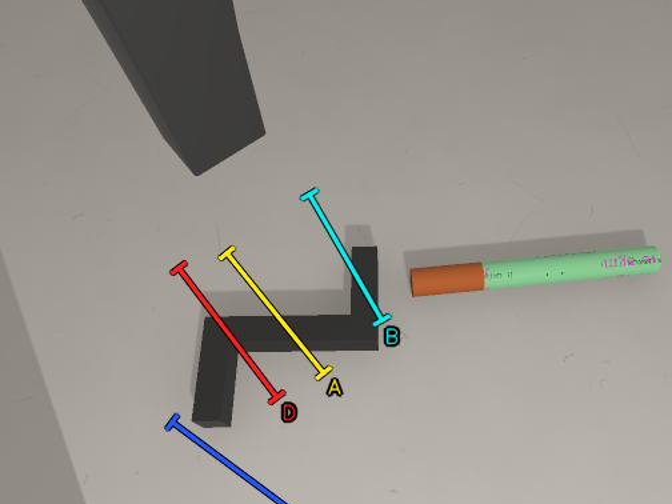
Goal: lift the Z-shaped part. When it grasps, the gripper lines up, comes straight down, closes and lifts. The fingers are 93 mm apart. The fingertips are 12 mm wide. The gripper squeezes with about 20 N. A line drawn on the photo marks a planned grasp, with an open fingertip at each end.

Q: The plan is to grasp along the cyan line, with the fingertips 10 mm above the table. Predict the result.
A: A finger hits the Z-shaped part on the way in.
